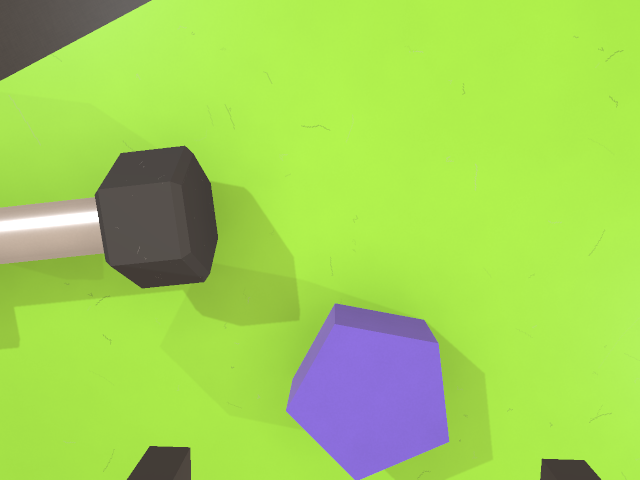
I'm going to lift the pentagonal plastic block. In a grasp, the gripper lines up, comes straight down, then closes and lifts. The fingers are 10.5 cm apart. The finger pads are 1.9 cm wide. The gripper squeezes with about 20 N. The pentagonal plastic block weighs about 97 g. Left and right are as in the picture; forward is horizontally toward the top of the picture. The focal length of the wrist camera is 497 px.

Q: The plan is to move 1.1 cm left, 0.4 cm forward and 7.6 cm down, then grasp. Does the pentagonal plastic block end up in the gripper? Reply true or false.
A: true

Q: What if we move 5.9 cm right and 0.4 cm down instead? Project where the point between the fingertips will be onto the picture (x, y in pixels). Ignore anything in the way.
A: (553, 476)

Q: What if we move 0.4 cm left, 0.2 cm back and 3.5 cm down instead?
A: (348, 428)
